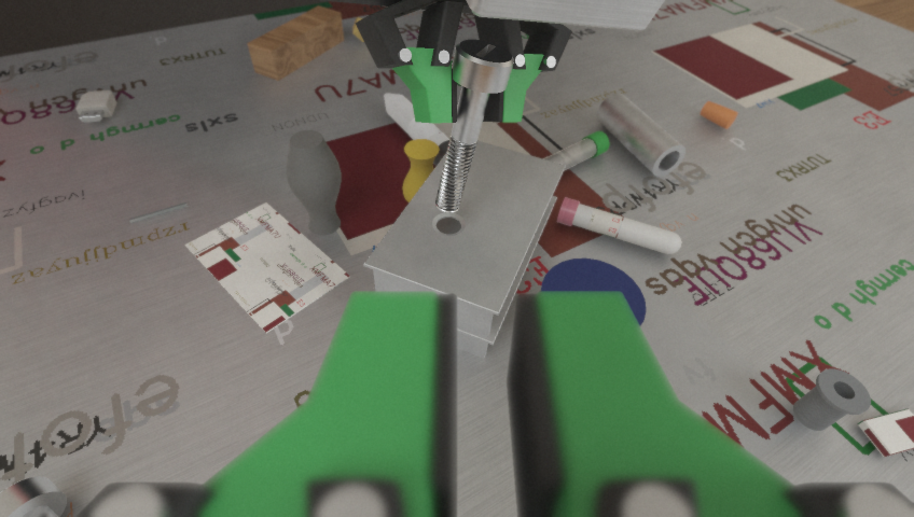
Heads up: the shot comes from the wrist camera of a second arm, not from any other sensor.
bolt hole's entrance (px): x=448, y=223
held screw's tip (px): x=447, y=205
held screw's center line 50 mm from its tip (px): x=471, y=109
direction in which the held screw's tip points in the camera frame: [-0.21, 0.71, 0.67]
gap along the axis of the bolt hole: 16.2 mm
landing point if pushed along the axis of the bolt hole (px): x=446, y=229

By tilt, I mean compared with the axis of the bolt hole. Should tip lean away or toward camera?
away

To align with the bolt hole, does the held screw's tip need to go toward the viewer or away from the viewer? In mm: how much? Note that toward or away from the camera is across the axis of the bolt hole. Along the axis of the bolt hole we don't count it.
away, 4.3 mm

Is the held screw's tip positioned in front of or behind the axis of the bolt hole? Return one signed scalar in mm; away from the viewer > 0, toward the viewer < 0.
-4.3

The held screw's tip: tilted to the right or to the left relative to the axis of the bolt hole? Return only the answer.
left

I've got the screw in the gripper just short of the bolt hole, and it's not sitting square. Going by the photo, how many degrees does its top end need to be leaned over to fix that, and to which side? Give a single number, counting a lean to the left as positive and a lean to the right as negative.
9°

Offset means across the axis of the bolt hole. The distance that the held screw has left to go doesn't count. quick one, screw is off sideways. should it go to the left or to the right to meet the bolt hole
to the right

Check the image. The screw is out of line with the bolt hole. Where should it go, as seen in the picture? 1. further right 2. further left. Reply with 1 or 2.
1
